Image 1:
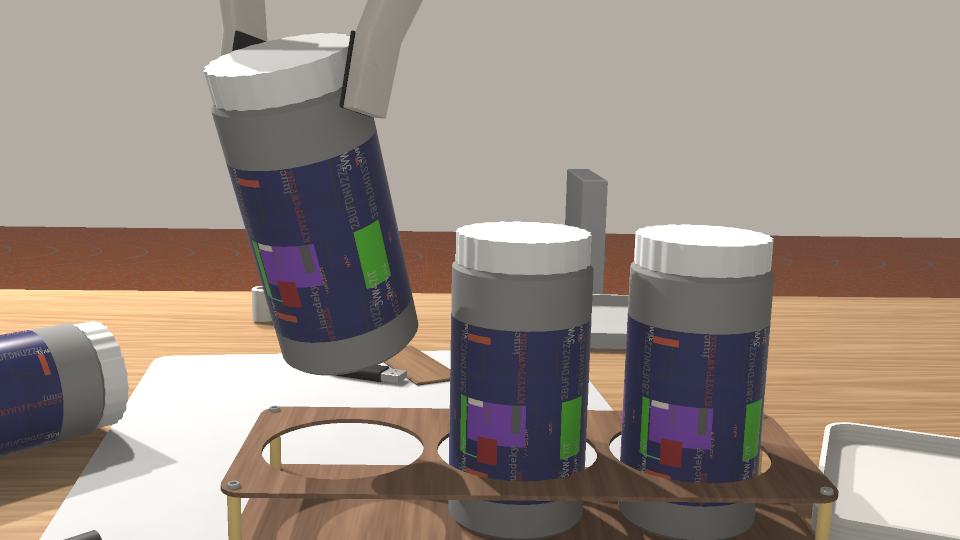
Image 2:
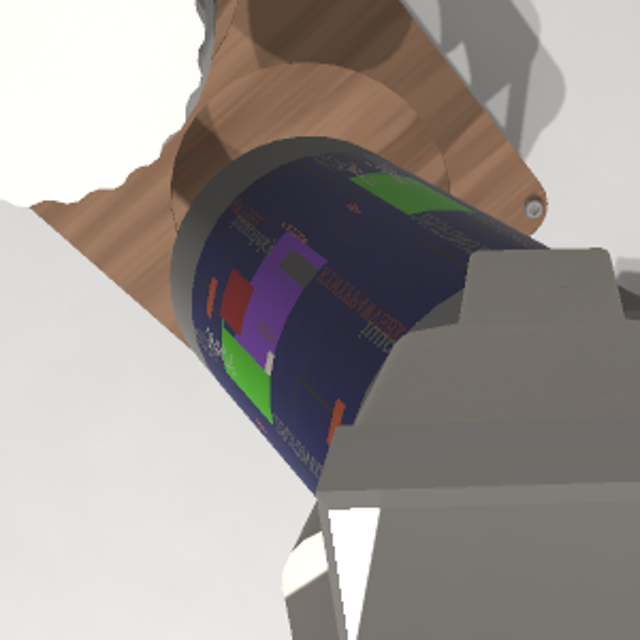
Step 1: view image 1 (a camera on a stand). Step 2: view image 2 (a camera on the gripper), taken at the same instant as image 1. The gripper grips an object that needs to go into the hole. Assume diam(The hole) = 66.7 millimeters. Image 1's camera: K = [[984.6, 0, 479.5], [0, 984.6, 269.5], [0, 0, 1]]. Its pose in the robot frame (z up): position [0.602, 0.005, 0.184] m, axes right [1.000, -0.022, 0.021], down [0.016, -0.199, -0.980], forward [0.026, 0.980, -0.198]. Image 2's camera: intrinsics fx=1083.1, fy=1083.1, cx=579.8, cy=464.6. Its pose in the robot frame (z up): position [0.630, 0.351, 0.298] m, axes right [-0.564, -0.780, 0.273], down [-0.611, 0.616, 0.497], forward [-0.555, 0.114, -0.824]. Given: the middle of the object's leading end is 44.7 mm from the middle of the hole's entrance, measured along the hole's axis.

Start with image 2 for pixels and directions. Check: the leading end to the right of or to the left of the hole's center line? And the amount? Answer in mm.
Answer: Left, 5.2 mm
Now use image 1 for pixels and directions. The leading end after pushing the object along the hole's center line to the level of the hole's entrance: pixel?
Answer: (351, 442)
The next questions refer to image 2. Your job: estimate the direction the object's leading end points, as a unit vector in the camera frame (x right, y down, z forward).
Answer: [-0.56, -0.43, 0.71]
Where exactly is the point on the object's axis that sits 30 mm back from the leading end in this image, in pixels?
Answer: (365, 320)
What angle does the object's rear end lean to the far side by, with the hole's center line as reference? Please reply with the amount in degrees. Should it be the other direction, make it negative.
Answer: 2
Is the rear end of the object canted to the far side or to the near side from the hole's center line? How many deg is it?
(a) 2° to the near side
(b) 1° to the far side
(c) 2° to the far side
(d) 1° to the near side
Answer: c
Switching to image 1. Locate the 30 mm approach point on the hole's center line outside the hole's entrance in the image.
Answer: (343, 377)
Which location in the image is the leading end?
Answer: (351, 339)
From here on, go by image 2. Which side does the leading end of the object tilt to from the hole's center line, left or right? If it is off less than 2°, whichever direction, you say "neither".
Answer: Left
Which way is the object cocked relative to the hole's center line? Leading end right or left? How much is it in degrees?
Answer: Left, 18°
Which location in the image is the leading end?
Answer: (306, 271)
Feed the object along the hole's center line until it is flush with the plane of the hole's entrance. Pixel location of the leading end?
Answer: (294, 207)
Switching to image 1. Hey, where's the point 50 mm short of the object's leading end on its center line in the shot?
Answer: (323, 229)
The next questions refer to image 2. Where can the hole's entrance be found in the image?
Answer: (316, 205)
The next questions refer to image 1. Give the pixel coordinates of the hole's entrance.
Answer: (343, 446)
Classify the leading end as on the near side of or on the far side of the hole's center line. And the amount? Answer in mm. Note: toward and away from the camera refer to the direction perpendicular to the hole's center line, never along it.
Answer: Far side, 3.9 mm
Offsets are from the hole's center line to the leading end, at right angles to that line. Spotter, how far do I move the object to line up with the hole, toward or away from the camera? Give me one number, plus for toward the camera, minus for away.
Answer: +3.9 mm
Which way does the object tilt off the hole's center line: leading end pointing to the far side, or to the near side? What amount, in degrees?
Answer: Far side, 13°
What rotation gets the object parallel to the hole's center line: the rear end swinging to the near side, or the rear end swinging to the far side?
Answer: Far side
